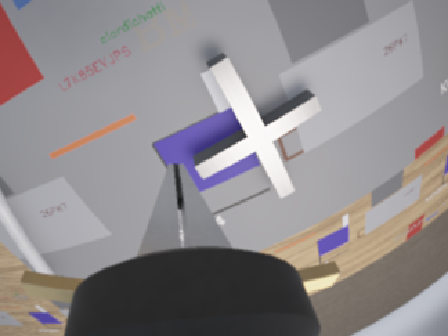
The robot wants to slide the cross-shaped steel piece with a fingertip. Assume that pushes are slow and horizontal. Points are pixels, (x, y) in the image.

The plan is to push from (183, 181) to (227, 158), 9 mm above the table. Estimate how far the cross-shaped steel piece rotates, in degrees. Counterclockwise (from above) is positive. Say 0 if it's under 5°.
0
